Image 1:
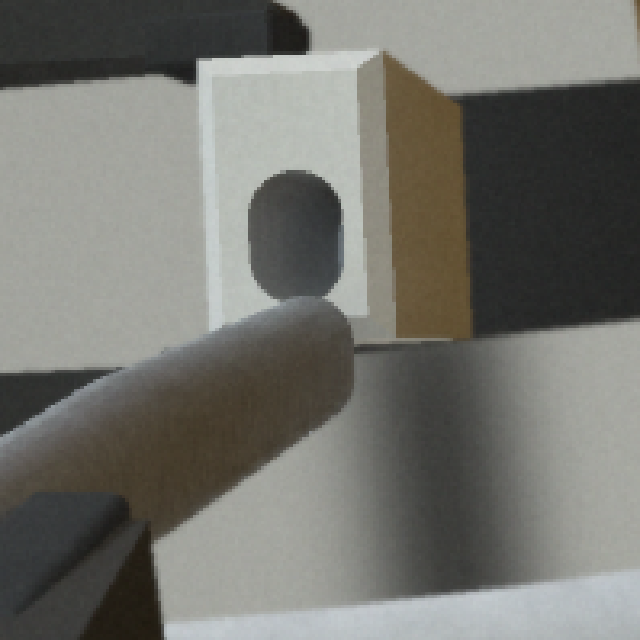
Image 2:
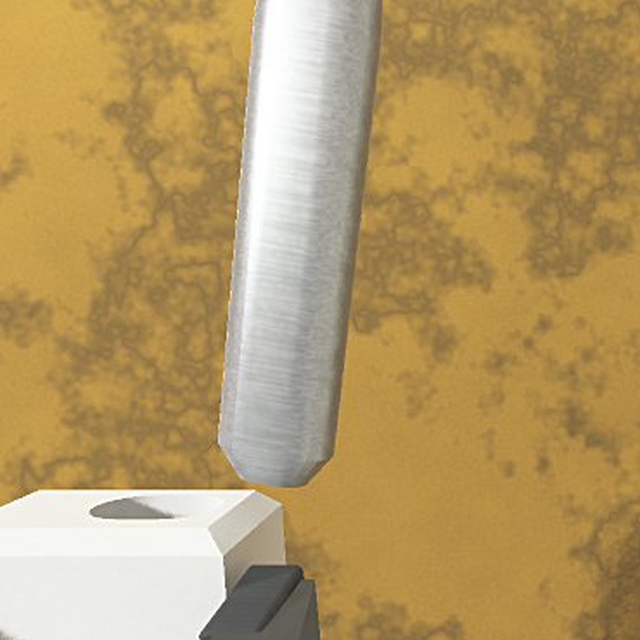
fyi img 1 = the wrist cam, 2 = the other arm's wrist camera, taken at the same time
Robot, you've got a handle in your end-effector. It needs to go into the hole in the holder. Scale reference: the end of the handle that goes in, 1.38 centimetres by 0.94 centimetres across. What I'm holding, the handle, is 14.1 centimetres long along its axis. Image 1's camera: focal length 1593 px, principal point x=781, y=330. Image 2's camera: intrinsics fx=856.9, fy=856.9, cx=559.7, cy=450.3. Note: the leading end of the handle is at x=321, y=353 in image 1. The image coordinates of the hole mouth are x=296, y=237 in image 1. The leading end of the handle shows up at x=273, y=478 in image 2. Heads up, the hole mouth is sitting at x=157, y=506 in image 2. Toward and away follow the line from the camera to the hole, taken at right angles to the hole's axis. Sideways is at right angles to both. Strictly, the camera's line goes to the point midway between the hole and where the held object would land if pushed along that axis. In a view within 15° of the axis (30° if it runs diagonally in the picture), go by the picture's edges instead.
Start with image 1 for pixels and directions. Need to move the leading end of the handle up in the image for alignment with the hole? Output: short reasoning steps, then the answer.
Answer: Leading end at x=321, y=353, hole at x=296, y=237
Gap along the axis ≈ 2.7 mm
Pushed straight in, it lands at x=328, y=352
Its miss has a component of 111.4 px down in the image
Scale that way ≈ 8.96 px/mm
Offset = 111.4 / 8.96 = 12.4 mm
Answer: Yes
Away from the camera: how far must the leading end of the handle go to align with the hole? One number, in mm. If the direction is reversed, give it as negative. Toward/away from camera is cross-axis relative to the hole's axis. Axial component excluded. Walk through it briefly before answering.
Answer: Image 1: leading end at x=321, y=353, hole at x=296, y=237
Image 2: leading end at x=273, y=478, hole at x=157, y=506
Let g be the gap along the axis, d the offset away from image 1's camera, and s the offset downward in image 1
s ≈ 12.4 mm
In image 1 it looks -5.2 mm out along the axis: 0.31 g + 0.95 d - 0.1 s = -5.2
In image 2 it looks 1.9 mm out along the axis: 0.97 g - 0.2 d - 0.14 s = 1.9
Solving: g = 2.7 mm, d = -5.1 mm
Answer: +5.1
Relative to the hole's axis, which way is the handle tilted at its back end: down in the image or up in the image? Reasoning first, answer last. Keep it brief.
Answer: Leading end at x=321, y=353
50 mm back along its center line: x=132, y=458
If it were straight, that would be at x=131, y=354
The difference has a component of 103.4 px down in the image
At about 12.72 px/mm, that's 103.4 / 12.72 = 8.1 mm
Its back end leans asin(8.1 / 50) = 9° that way, so its leading end points up in the image
Answer: Down
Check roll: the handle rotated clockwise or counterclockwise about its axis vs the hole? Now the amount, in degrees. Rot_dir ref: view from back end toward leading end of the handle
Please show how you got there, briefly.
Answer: Across its leading end, its midline runs from x=319, y=315 to x=322, y=389
Matched to the hole, that would run from x=317, y=315 to x=324, y=389
So it's rolled about 4° clockwise
Answer: 4 degrees clockwise
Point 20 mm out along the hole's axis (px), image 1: x=232, y=223
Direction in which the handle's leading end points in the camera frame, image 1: [0.01, -0.15, 0.99]
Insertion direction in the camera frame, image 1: [0.01, 0.01, 1.00]
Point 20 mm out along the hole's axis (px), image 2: x=141, y=338
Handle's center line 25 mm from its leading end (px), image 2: x=294, y=274
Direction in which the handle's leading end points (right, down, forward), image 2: [-0.17, 0.96, 0.21]
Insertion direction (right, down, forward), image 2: [0.00, 0.98, 0.21]
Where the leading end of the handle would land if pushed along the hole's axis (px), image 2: x=275, y=500
